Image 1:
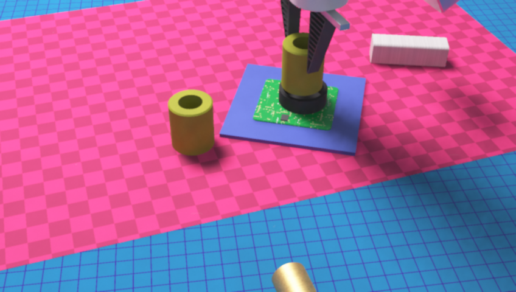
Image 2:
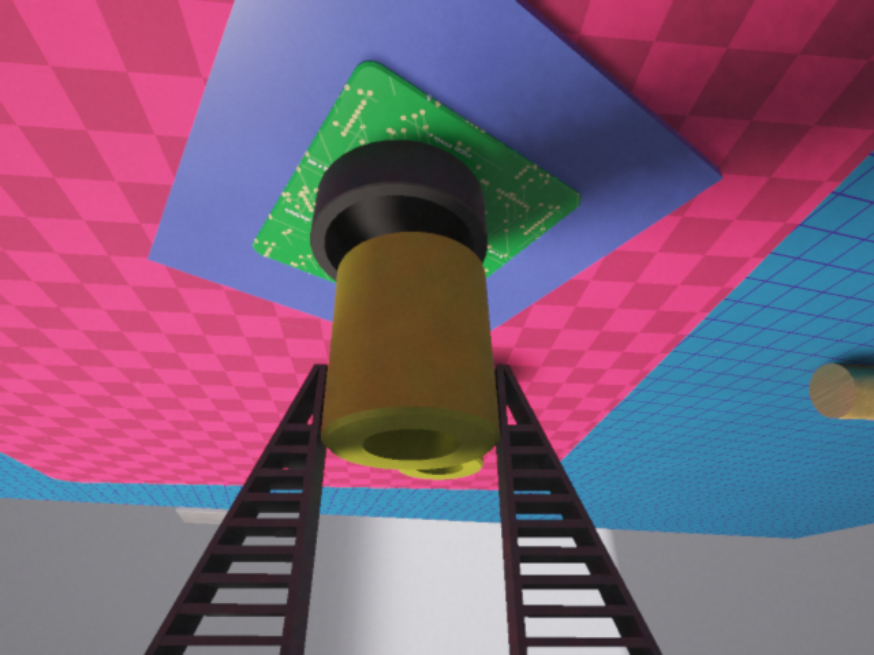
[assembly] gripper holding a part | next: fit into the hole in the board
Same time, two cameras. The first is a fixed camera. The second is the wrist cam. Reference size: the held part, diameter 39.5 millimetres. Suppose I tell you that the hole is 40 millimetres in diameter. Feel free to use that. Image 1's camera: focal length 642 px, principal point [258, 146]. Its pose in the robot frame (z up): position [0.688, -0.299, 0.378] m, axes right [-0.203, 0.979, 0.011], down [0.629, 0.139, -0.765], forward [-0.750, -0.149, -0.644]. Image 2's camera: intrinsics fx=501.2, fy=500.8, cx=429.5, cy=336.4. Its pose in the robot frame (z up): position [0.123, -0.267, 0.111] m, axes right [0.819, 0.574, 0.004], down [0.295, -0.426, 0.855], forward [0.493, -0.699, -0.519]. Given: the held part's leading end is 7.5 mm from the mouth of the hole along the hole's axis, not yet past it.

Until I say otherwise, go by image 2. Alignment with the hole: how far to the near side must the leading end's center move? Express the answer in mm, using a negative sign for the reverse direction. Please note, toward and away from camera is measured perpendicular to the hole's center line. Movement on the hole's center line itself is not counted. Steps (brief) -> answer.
Image 2: leading end at [411, 282], hole at [399, 251]
Image 1: leading end at [301, 83], hole at [303, 87]
Let g be the gap along the axis, d the offset away from image 2's camera, and s the offset to the right in image 2
s ≈ 3.5 mm
In image 2 it looks 8.1 mm out along the axis: 0.76 g + 0.65 d - 0.01 s = 8.1
In image 1 it looks 3.5 mm out along the axis: 0.82 g - 0.24 d - 0.51 s = 3.5
Solving: g = 7.5 mm, d = 3.7 mm
=> 3.7

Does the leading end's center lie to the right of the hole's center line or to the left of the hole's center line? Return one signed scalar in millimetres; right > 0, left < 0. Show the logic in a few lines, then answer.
Leading end at [411, 282], hole at [399, 251]
Gap along the axis ≈ 7.5 mm
Pushed straight in, it lands at [412, 261]
Its miss has a component of 13.0 px right
Scale that way ≈ 3.68 px/mm
Offset = 13.0 / 3.68 = 3.5 mm
=> 3.5

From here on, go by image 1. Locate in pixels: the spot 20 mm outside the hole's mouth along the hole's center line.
[304, 69]

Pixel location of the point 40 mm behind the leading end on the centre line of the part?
[304, 47]

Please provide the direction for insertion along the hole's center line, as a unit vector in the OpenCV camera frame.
[-0.01, 0.76, 0.64]

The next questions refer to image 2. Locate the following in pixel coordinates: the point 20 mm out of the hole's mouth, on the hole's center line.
[397, 313]

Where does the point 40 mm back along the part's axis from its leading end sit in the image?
[411, 424]

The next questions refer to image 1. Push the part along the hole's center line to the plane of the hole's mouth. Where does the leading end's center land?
[301, 89]
